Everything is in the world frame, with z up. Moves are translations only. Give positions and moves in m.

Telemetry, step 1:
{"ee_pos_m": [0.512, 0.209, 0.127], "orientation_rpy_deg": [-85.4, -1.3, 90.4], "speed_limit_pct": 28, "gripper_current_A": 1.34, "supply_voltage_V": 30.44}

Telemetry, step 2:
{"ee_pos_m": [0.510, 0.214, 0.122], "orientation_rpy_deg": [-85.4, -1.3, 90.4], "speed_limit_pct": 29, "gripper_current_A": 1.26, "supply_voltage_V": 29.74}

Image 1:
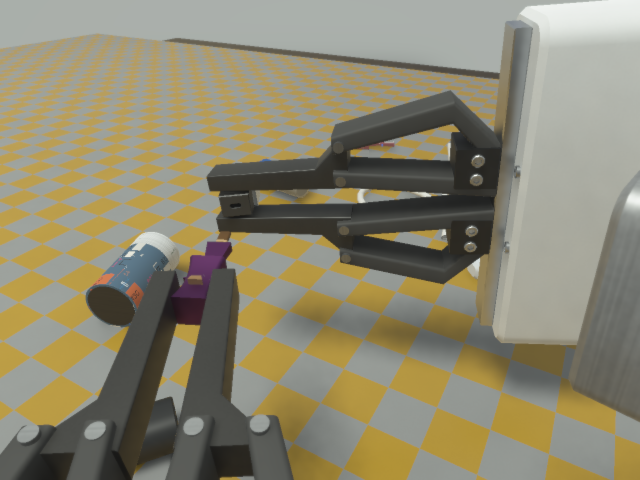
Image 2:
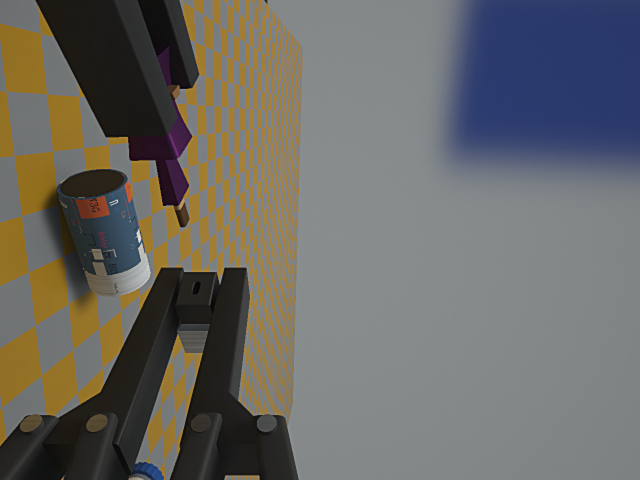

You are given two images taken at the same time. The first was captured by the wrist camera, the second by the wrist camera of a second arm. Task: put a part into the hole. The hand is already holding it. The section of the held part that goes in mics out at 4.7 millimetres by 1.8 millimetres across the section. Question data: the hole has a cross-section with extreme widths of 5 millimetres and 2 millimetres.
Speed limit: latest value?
29%

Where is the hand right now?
[0.510, 0.214, 0.122]
